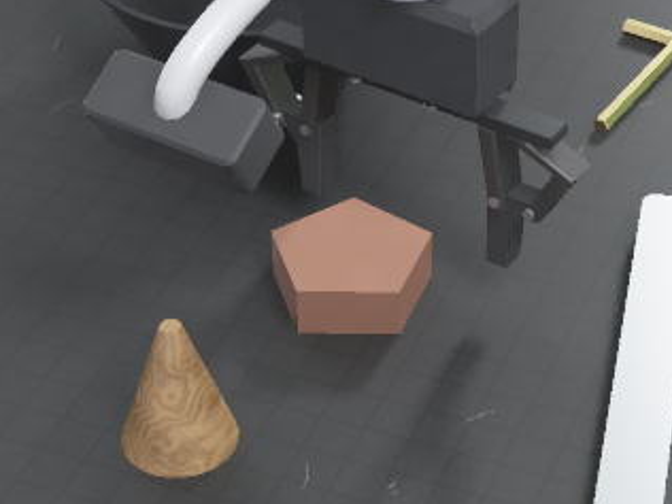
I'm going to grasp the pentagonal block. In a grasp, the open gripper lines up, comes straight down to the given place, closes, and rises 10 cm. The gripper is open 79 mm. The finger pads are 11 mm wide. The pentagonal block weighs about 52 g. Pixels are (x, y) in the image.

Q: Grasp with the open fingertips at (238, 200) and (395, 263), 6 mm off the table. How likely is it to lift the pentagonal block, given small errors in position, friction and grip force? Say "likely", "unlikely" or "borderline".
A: unlikely
